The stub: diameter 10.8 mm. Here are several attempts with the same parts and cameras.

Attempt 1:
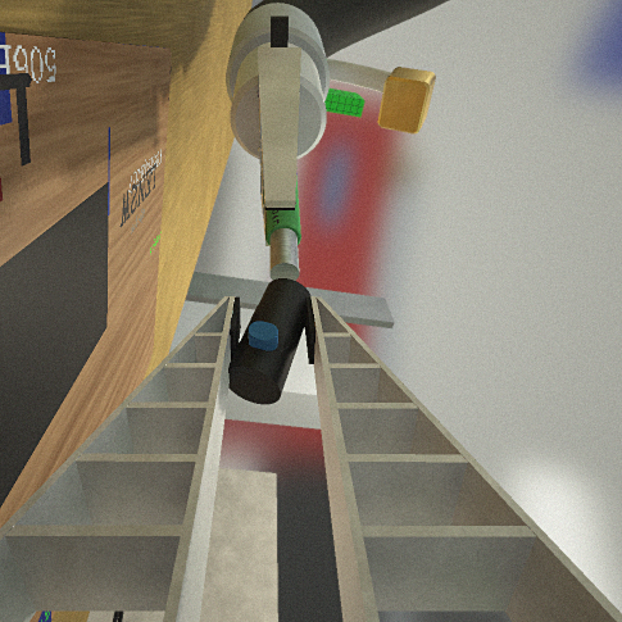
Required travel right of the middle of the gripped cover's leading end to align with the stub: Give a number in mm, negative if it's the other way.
-1.3
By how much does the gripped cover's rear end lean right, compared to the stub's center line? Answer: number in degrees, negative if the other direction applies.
-17
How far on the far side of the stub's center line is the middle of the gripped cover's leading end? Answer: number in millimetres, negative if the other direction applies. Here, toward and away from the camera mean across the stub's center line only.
-1.2

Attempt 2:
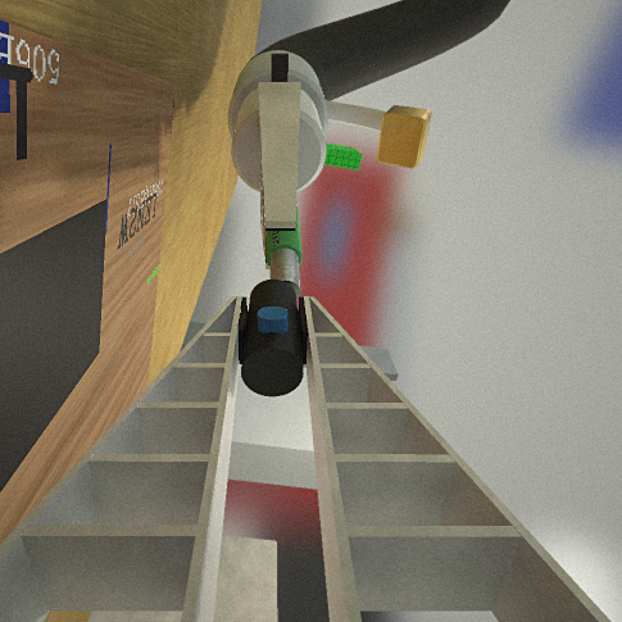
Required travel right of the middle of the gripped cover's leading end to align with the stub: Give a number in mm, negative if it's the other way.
4.2
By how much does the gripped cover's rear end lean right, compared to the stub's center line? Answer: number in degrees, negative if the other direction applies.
0
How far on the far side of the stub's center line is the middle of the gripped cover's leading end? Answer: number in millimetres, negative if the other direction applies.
-0.1

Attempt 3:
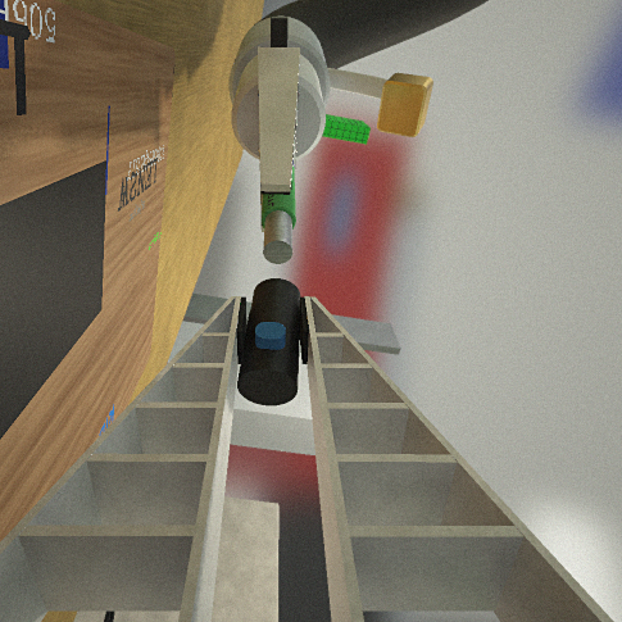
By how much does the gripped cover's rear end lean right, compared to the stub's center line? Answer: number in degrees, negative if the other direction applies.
-3
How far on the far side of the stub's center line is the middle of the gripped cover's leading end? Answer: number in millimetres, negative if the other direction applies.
5.5

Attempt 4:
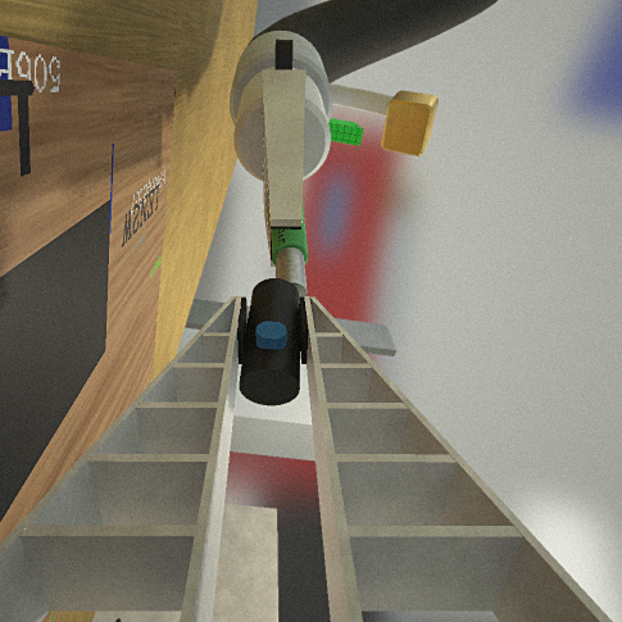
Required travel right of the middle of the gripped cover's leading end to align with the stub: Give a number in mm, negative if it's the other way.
5.5
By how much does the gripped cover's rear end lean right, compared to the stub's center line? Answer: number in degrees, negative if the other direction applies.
-3
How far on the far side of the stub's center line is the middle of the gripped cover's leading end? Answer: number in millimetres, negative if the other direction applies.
-2.1

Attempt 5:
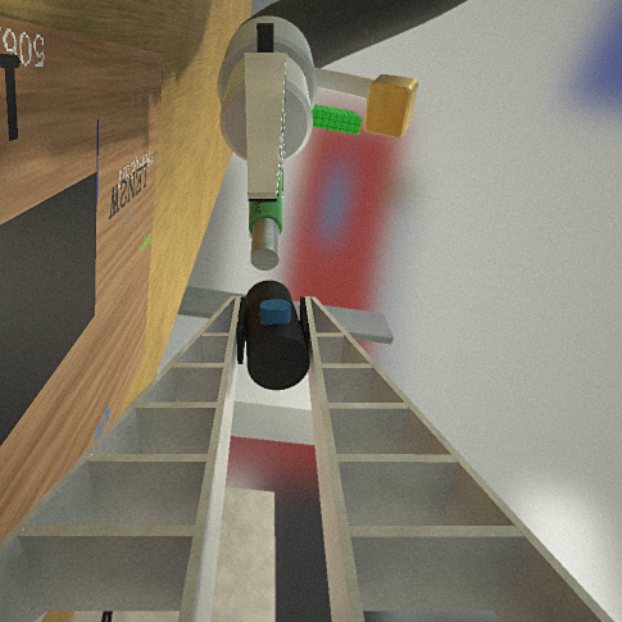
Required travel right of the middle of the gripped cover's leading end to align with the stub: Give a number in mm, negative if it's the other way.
-1.6
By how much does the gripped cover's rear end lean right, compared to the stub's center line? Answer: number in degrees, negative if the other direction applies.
5
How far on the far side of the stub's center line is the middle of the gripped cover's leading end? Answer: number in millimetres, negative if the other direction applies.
1.8

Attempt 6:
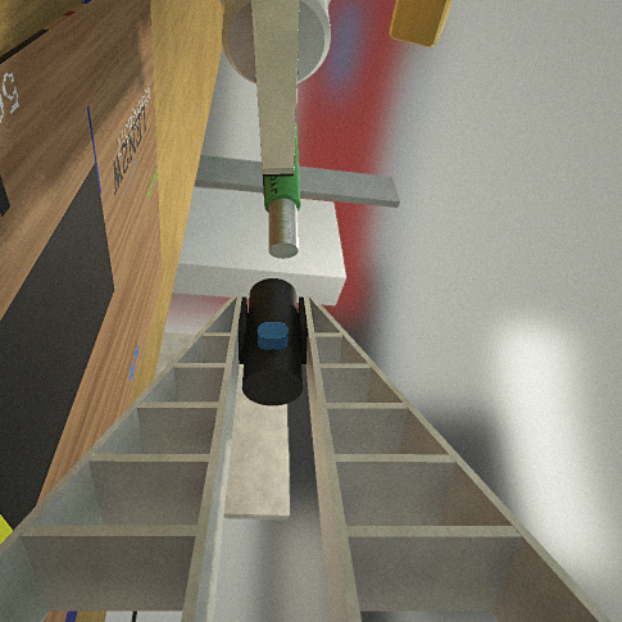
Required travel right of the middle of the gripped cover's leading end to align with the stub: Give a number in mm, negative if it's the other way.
3.9
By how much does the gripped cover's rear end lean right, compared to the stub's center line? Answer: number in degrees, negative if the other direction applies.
0
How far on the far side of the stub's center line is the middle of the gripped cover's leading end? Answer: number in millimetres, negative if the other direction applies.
0.2
